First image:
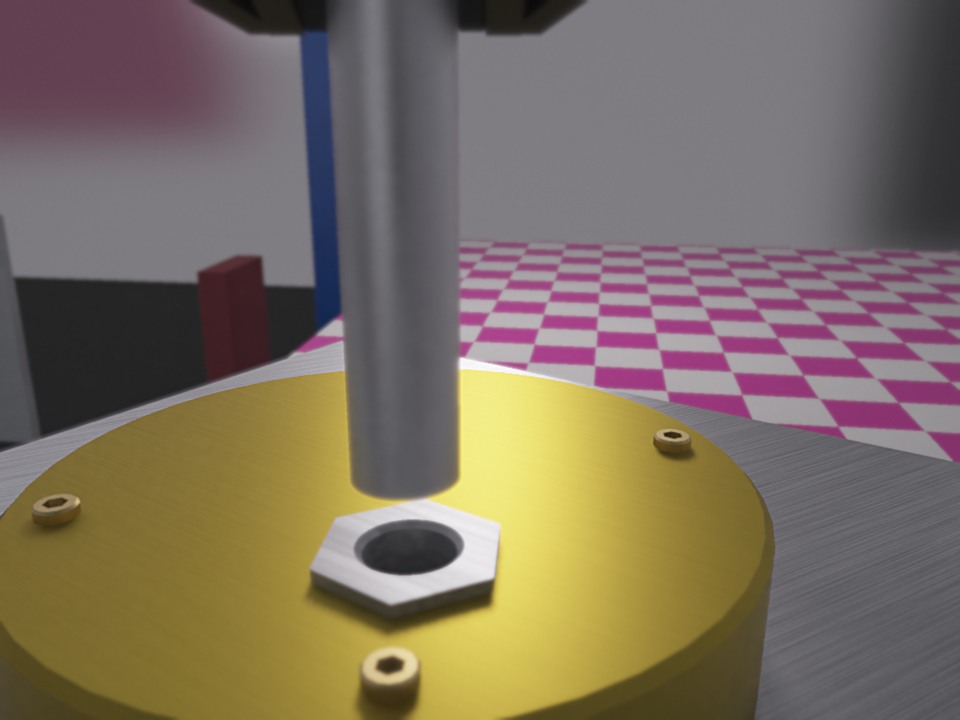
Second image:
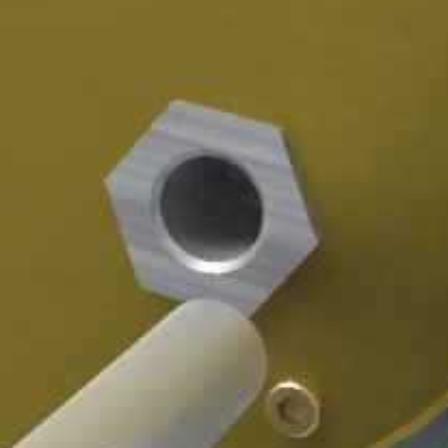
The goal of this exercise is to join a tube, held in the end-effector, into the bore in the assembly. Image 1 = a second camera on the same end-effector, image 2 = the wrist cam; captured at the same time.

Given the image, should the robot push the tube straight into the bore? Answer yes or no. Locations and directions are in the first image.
No. Shift the tube 10.7 mm away from the camera. Then guide it straight in.

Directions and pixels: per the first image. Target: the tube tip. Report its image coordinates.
(406, 475)

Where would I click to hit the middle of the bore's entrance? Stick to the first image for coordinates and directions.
(409, 545)

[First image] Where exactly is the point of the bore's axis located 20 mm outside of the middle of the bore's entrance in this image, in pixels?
(404, 377)

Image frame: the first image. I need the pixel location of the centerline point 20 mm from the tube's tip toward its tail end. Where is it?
(400, 268)

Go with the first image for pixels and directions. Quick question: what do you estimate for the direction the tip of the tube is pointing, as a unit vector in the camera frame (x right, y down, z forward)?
[0.00, 0.95, 0.30]

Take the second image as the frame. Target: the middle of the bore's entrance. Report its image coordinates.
(208, 211)

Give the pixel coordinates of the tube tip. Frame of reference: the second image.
(211, 355)

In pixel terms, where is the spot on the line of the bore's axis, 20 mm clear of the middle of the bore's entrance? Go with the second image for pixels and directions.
(131, 268)

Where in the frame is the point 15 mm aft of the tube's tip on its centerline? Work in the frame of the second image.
(151, 415)

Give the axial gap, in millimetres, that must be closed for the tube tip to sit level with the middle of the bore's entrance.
13.6 mm

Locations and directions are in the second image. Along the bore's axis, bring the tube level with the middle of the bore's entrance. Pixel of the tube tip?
(258, 310)

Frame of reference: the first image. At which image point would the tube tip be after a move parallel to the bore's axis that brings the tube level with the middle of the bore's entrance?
(409, 600)

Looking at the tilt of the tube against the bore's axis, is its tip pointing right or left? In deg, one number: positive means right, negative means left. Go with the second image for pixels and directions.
0
